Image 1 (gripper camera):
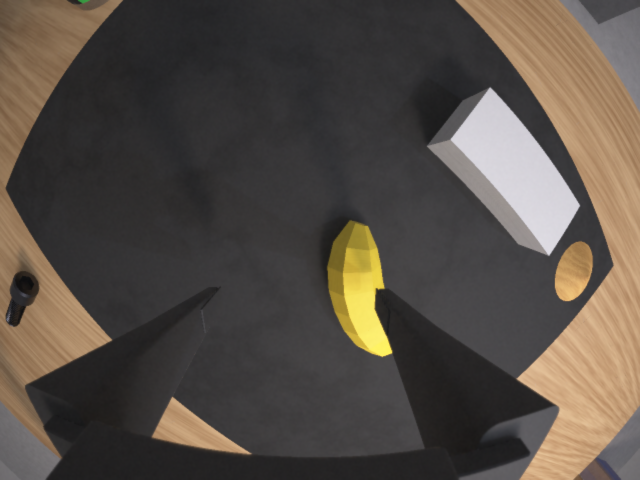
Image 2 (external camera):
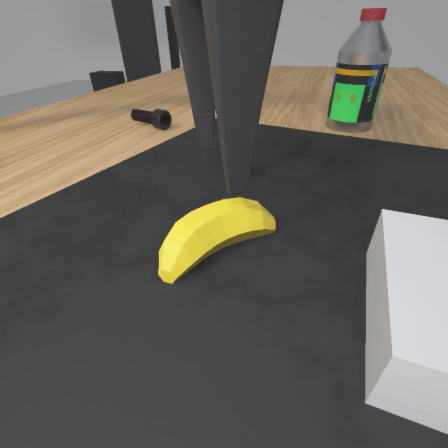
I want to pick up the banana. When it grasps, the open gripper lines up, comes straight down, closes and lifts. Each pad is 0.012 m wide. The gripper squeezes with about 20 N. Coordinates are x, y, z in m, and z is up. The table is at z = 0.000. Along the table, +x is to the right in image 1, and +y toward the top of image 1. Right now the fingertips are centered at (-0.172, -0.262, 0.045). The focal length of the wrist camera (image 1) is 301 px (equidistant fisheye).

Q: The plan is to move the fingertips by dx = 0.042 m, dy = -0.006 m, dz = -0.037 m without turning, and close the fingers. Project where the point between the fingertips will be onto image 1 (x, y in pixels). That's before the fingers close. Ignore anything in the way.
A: (364, 285)

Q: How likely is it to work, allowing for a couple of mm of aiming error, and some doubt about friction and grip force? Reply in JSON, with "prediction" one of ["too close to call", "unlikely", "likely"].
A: {"prediction": "likely"}

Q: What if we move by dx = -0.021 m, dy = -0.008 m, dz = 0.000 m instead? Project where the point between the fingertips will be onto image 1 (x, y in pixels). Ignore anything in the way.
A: (260, 312)

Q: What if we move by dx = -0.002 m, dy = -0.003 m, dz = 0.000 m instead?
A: (293, 304)

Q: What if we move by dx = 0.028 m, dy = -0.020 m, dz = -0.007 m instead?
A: (347, 325)

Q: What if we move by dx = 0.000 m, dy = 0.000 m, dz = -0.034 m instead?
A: (300, 278)

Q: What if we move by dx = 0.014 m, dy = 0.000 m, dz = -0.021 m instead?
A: (323, 285)

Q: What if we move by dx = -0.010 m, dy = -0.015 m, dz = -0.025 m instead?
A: (284, 306)

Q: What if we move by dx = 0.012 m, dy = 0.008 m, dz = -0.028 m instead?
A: (319, 269)

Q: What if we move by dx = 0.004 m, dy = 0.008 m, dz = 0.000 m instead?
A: (304, 284)
